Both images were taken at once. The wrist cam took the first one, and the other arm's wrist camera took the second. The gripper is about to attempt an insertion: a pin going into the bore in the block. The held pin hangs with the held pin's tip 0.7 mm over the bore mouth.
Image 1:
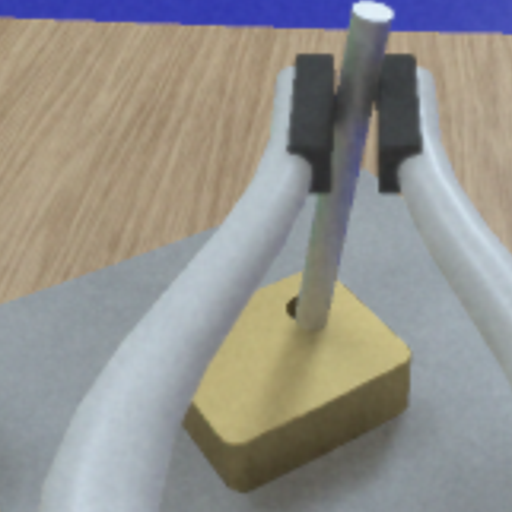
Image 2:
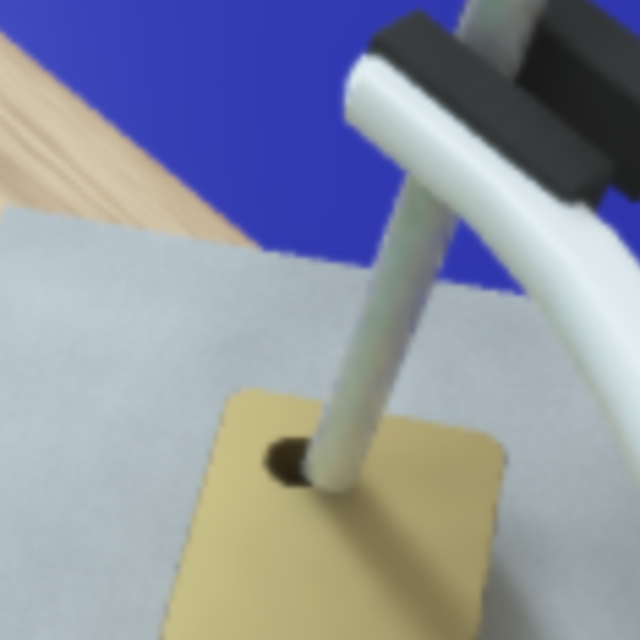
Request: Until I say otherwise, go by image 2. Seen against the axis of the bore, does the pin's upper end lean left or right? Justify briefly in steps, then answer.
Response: Leading end at (329, 472)
50 mm back along its center line: (473, 88)
If it were straight, that would be at (410, 118)
The difference has a component of 57.0 px right
At about 11.13 px/mm, that's 57.0 / 11.13 = 5.1 mm
Its upper end leans asin(5.1 / 50) = 6° that way, so its leading end points left
=> Right
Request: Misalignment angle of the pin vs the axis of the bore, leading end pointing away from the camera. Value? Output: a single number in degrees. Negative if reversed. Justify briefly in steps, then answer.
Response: If it were straight, the pin would be seen about 41° from end-on
It's seen about 48° from end-on
Its upper end leans 48 - 41 = 7° farther from the camera, so its leading end points closer to the camera
=> -7
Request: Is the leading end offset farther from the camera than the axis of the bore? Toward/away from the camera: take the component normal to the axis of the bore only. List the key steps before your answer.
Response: Image 2: leading end at (329, 472), bore at (297, 461)
Image 1: leading end at (311, 319), bore at (305, 307)
Let g be the gap along the axis, d the offset away from image 2's camera, and s the offset to the right in image 2
s ≈ 3.9 mm
In image 2 it looks -0.5 mm out along the axis: 0.66 g + 0.76 d - 0.01 s = -0.5
In image 1 it looks 1.0 mm across the axis (right is positive): 0.85 d + 0.53 s = 1.0
Solving: g = 0.7 mm, d = -1.3 mm
=> No
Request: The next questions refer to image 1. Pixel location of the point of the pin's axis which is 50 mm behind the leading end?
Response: (353, 108)
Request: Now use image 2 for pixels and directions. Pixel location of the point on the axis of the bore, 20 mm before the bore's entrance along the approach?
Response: (321, 340)
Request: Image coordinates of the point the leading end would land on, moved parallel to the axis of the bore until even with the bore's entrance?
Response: (329, 475)
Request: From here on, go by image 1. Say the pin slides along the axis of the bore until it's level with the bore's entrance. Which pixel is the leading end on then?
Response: (311, 321)
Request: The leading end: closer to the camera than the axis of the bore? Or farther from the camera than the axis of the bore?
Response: Closer
